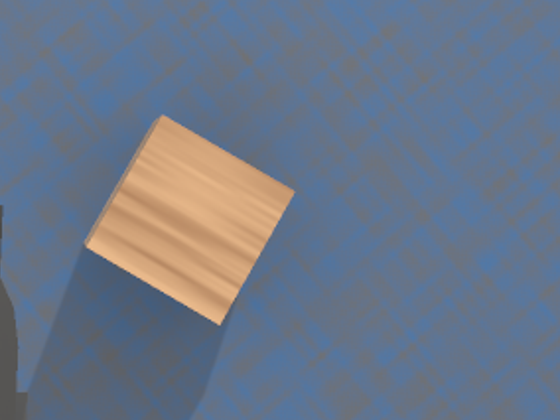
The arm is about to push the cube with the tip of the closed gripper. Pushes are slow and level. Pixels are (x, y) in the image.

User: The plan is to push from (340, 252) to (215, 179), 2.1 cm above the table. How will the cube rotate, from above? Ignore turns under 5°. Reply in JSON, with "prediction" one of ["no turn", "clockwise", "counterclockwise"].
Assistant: {"prediction": "counterclockwise"}
